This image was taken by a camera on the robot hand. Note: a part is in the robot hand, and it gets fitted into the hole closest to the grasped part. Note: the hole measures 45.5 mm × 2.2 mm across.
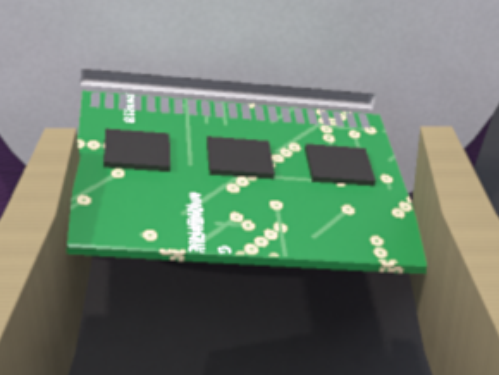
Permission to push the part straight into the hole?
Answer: Not yet. Move the part 1 mm farther from the camera. Then slide it straight in.

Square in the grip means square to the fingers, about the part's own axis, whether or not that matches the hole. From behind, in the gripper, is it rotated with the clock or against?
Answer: with

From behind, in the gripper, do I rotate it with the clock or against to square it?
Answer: against
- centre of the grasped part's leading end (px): [233, 106]
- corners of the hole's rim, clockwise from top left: [83, 70], [374, 95], [370, 106], [82, 82]
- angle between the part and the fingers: 5 degrees
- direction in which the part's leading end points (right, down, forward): [-0.09, -0.48, 0.87]
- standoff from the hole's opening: 6 mm
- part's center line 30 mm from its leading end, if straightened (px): [252, 252]
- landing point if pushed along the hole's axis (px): [230, 83]
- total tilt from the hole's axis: 0 degrees
